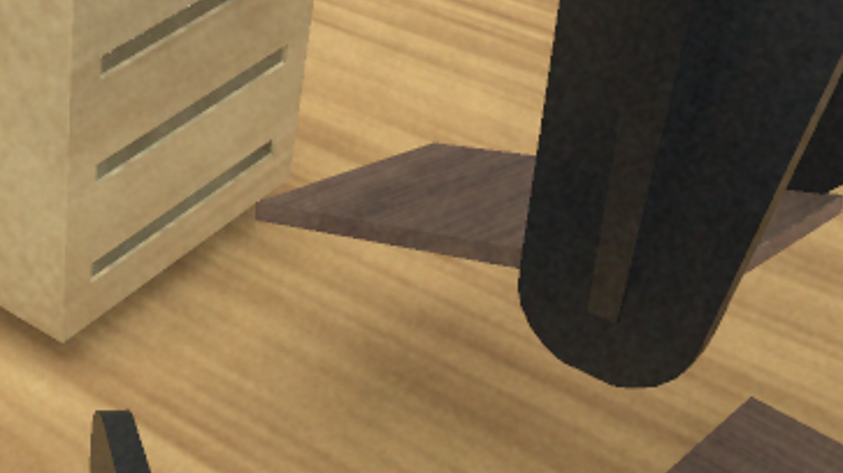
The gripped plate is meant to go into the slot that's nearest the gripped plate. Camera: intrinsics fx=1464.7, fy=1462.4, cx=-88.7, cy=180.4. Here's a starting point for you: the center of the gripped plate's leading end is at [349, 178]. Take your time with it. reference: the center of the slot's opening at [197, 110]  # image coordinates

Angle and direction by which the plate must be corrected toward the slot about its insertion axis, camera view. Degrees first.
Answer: 15° counterclockwise
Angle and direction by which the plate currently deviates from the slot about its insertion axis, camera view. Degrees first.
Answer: 15° clockwise
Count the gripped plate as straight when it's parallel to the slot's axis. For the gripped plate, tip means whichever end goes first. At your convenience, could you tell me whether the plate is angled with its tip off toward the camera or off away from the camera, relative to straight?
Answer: Away
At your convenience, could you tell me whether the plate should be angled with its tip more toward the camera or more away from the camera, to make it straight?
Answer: Toward
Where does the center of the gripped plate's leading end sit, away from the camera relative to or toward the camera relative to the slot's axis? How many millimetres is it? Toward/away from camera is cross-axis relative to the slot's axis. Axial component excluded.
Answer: Toward, 3.2 mm
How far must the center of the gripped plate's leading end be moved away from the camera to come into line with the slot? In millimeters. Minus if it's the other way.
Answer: 3.2
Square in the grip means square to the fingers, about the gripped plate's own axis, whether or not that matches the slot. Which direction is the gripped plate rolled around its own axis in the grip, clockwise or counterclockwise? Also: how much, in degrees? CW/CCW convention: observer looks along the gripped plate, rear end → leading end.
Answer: Clockwise, 15°
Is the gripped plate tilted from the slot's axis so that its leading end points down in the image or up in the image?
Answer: Down
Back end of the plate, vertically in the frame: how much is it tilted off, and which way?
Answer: 14°, up
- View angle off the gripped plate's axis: 61°
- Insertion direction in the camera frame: [-0.70, -0.39, 0.60]
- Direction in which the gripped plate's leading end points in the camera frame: [-0.68, -0.14, 0.72]
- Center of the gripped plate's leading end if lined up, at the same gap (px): [358, 181]
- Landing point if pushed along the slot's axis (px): [187, 106]
